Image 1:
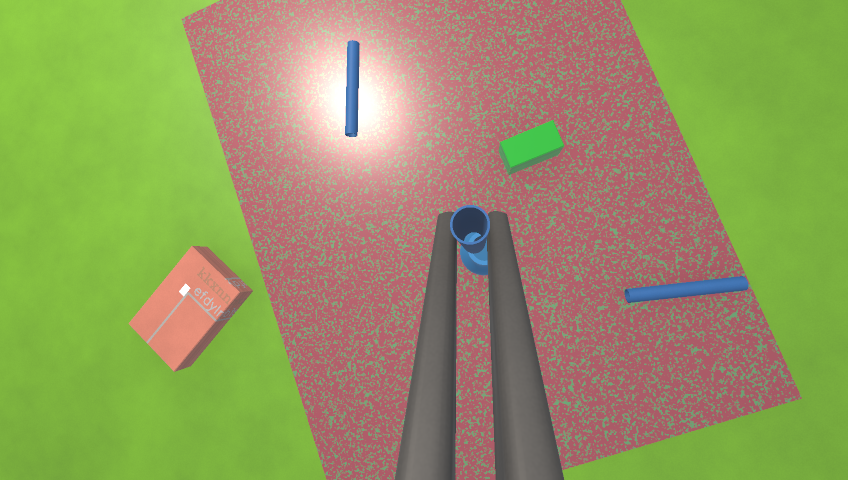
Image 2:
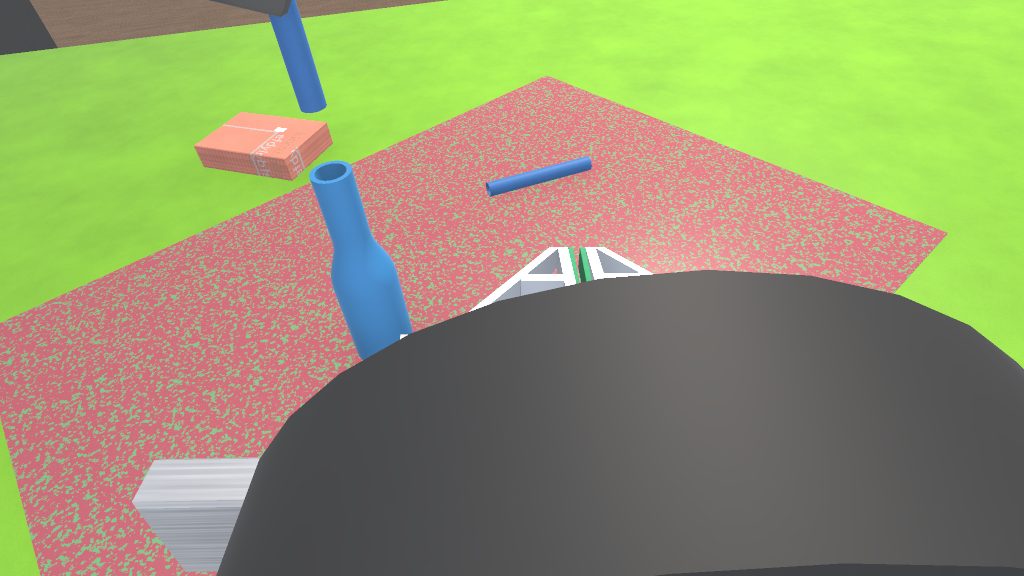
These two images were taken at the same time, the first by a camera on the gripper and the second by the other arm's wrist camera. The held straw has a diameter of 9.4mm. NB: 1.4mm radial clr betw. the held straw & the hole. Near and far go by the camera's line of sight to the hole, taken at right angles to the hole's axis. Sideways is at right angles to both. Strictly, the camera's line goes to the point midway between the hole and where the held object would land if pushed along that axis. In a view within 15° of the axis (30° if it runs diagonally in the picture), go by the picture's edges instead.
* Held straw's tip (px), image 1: [473, 242]
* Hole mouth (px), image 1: [484, 247]
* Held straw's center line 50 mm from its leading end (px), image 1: [471, 232]
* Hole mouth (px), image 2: [330, 171]
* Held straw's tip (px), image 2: [313, 106]
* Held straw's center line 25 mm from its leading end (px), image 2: [290, 35]
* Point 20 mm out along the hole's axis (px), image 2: [314, 123]
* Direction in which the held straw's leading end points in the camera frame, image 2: [0.06, 0.72, 0.69]
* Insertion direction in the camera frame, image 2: [0.06, 0.72, 0.69]
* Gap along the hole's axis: 24 mm
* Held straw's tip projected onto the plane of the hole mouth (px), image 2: [332, 165]
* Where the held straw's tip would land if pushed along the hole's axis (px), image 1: [474, 245]

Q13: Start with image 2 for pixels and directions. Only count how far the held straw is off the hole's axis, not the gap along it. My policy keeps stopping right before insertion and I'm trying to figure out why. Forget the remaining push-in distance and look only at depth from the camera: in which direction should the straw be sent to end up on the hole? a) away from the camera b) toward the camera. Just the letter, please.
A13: b

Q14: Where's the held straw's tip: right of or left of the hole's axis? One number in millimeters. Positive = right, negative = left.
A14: 1

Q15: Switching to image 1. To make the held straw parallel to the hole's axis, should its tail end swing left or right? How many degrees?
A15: 0°
